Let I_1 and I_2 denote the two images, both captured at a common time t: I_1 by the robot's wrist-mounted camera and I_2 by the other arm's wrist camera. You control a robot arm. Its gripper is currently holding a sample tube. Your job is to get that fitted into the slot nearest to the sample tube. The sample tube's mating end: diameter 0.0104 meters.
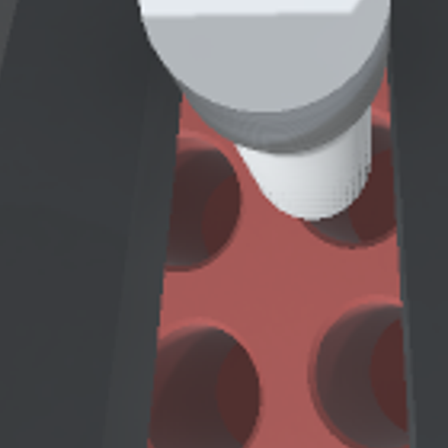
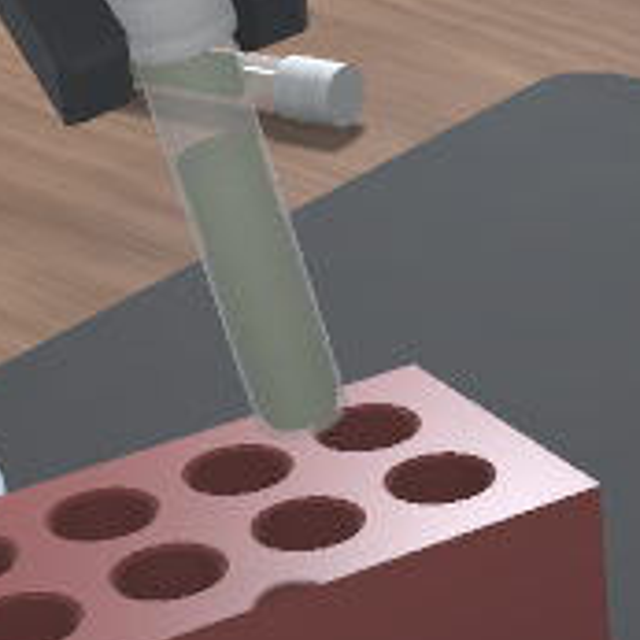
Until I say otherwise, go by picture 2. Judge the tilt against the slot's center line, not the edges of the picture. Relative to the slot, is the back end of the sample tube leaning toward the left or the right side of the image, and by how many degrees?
Toward the left side, 10 degrees

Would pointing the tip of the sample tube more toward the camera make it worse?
No

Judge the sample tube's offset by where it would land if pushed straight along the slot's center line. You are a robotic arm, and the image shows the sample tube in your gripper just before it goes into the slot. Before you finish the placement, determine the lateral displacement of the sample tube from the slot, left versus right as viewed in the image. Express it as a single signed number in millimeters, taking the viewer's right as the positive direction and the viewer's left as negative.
+0.9 mm

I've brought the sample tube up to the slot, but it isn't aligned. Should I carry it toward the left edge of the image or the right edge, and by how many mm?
The left edge, 0.9 mm
